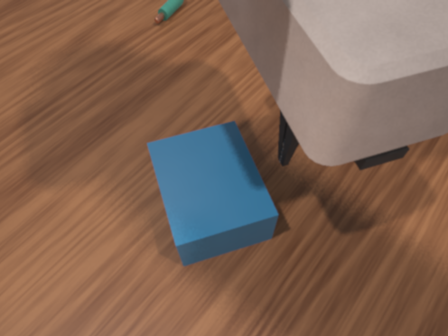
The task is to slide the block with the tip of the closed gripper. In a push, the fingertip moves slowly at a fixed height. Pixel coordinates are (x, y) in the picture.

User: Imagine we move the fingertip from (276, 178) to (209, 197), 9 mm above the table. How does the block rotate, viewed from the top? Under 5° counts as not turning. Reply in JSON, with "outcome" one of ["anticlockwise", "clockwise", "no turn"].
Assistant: {"outcome": "no turn"}

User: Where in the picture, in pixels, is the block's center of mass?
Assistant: (209, 191)

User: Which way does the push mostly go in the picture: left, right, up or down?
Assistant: left
